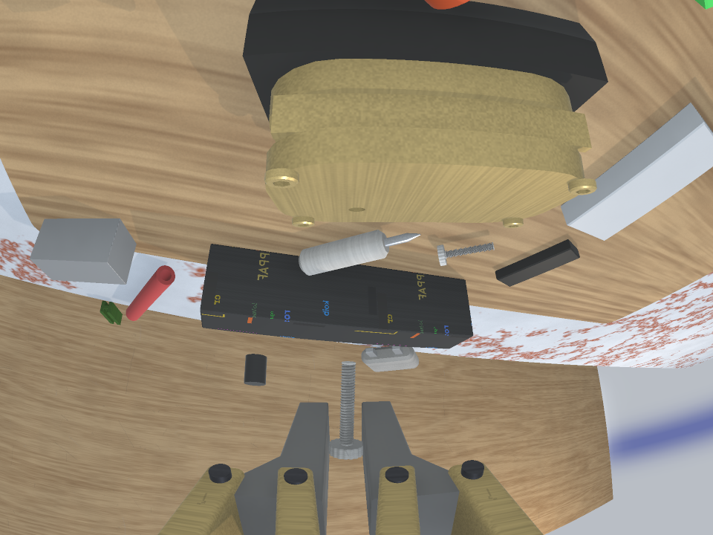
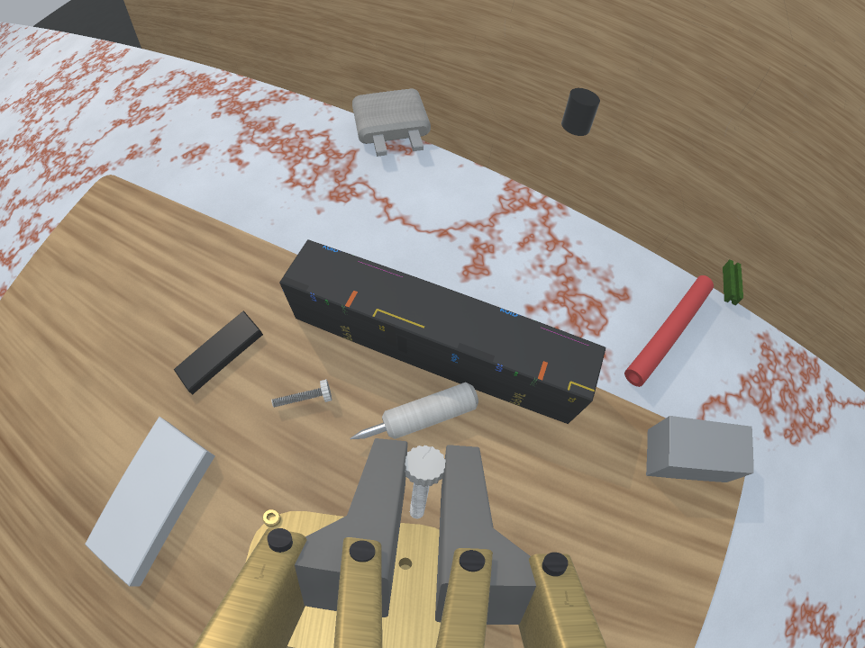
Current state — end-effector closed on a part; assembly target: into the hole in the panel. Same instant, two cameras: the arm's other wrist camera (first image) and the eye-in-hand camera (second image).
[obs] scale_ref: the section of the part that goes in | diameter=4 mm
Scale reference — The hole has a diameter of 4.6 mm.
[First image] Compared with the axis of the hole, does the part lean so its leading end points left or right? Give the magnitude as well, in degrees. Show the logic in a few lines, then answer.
Leading end at (348, 362)
20 mm back along its center line: (346, 433)
If it were straight, that would be at (349, 433)
The difference has a component of 3.1 px left
At about 3.7 px/mm, that's 3.1 / 3.7 = 0.8 mm
Its back end leans asin(0.8 / 20) = 2° that way, so its leading end points right
Final answer: right, 2°
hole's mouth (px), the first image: (356, 209)
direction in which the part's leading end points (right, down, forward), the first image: [0.03, -1.00, 0.09]
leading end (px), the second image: (416, 512)
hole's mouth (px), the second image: (405, 563)
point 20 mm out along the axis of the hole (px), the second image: (406, 541)
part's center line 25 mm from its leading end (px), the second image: (424, 464)
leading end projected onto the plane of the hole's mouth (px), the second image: (413, 563)
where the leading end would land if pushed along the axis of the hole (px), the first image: (347, 210)

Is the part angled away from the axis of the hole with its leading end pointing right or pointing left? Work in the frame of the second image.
left

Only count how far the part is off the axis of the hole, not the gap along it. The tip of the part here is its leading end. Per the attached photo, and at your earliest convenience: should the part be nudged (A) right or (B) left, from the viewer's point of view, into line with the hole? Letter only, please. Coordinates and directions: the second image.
B

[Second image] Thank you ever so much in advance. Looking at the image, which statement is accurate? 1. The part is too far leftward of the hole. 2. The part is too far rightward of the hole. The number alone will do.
2
